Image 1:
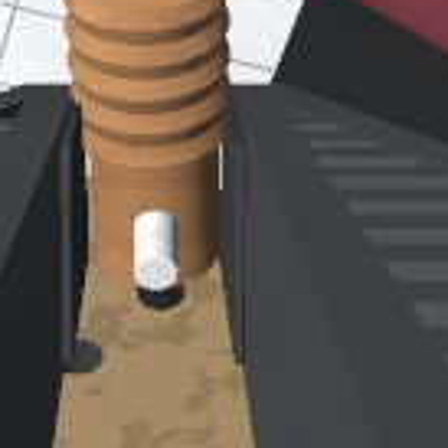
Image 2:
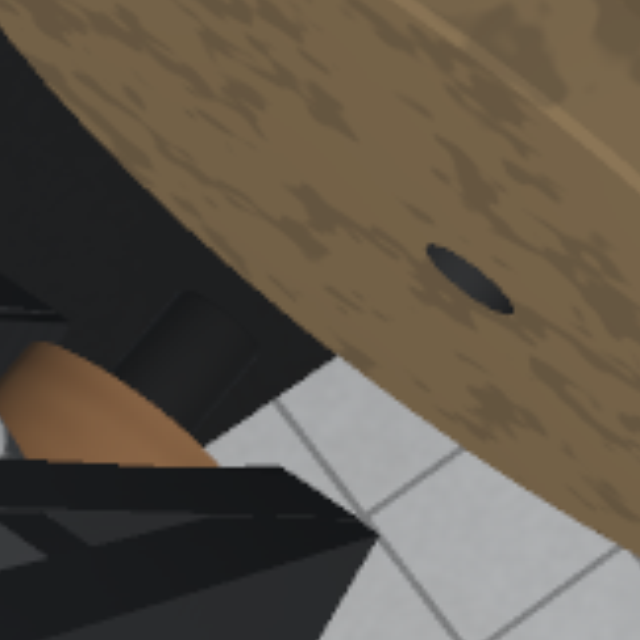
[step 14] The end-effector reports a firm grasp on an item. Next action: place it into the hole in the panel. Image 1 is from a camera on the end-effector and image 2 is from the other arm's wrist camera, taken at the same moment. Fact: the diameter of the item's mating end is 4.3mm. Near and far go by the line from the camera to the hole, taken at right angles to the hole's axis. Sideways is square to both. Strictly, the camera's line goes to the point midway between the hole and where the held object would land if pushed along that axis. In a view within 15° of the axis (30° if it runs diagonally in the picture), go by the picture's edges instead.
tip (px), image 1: x=161, y=294
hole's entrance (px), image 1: x=78, y=357
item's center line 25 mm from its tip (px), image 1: x=149, y=61
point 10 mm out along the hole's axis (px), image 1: x=73, y=271
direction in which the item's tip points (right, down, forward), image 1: [0.04, 0.79, 0.61]
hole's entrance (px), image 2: x=469, y=279
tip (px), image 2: x=220, y=321
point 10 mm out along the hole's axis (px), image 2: x=317, y=464
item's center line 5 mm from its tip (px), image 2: x=142, y=413
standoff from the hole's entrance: 7.2 mm
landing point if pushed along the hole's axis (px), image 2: x=330, y=192
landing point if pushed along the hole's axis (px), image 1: x=162, y=355
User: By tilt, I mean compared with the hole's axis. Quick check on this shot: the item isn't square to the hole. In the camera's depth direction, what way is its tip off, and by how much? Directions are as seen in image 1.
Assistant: Away from the camera, 2°
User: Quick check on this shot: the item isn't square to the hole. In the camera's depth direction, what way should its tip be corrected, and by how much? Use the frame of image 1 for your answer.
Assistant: Toward the camera, 2°
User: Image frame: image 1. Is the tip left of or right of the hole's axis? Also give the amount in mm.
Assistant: right, 7.6 mm
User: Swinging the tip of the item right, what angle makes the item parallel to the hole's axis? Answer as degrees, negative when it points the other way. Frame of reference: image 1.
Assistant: -1
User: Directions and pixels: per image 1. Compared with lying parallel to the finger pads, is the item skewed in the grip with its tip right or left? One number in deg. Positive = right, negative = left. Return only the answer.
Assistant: 2
